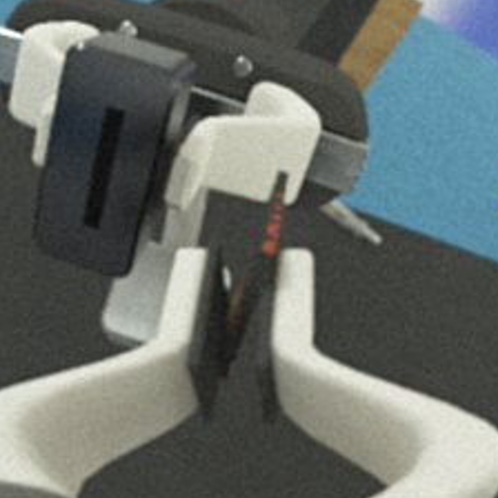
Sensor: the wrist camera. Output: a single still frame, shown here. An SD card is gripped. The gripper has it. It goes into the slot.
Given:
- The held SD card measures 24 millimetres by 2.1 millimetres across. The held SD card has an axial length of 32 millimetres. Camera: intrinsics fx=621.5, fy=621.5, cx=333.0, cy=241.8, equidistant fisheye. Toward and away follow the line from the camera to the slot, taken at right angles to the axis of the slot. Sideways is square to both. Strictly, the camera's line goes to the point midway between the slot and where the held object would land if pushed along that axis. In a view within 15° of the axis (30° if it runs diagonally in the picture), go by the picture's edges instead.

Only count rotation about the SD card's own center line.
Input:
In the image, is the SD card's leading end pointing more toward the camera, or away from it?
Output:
away

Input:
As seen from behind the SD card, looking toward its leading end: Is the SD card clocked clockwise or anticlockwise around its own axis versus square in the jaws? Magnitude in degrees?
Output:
clockwise, 20 degrees

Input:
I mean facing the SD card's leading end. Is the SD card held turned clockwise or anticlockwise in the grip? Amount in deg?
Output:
anticlockwise, 20 degrees

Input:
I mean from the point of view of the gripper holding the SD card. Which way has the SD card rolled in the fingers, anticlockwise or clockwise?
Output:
clockwise

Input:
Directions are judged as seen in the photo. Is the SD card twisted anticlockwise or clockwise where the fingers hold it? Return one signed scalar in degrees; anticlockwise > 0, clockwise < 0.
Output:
-20
